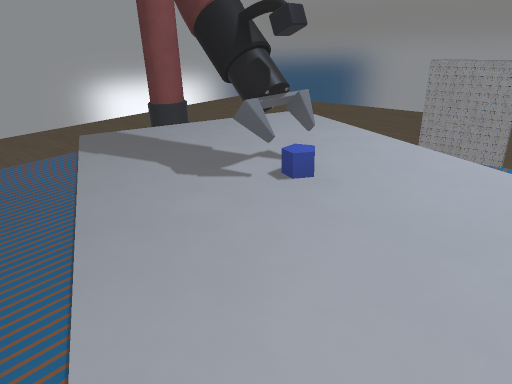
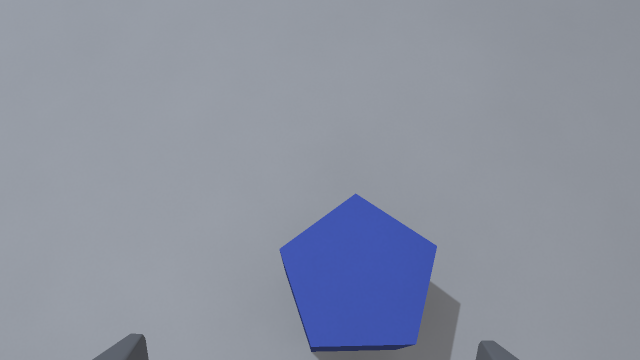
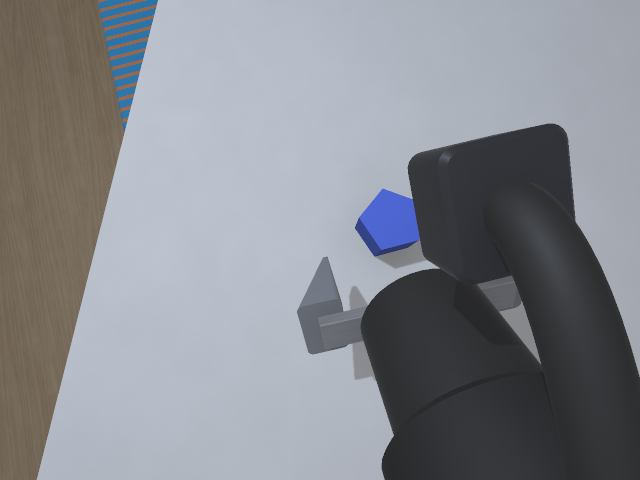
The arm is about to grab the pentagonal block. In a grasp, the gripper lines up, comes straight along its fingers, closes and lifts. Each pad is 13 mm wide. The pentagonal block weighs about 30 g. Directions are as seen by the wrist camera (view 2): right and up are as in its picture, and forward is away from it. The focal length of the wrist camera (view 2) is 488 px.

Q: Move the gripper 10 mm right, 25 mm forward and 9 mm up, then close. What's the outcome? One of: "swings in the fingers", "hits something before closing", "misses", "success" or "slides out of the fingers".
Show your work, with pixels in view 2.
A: Open fingertips: (220, 287) and (484, 293)
Their height above the table: 23 mm
Way in: clear.
The fingers overlap it by 16 mm from their tips.
Width at the pads: 36 mm
Once gripped, the pads press on it about 20° from head-on.
Weight: about 30 g
Center of mass: (354, 283)
The pads can hold that.
Answer: success

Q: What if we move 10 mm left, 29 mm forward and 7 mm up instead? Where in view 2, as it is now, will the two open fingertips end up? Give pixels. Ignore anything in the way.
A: (147, 292) and (403, 297)
